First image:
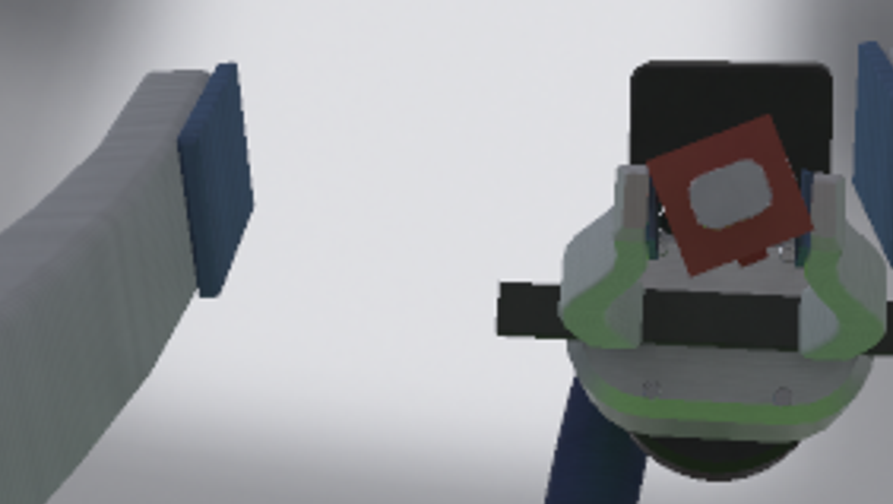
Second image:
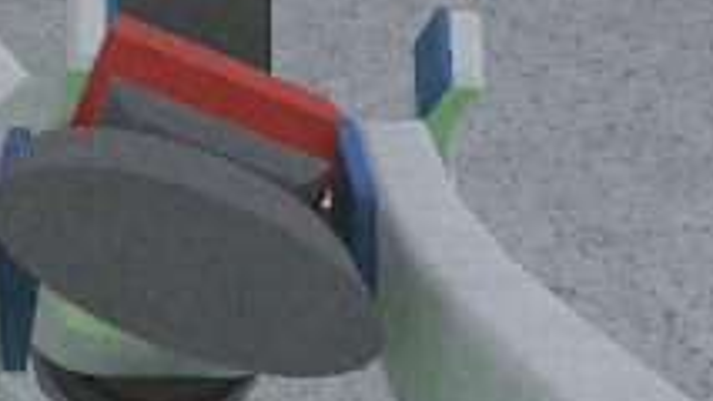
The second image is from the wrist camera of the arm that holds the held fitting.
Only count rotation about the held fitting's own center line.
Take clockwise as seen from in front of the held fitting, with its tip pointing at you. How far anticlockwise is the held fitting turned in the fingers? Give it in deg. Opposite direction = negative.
24
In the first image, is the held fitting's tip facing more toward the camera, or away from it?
toward
